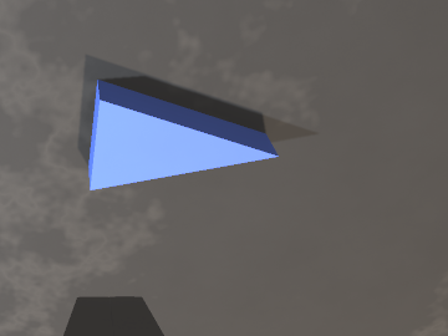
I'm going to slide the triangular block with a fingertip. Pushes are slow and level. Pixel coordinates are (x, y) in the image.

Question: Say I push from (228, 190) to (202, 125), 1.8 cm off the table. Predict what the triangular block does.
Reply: It slides, and turns counterclockwise by about 30° (seen from above).
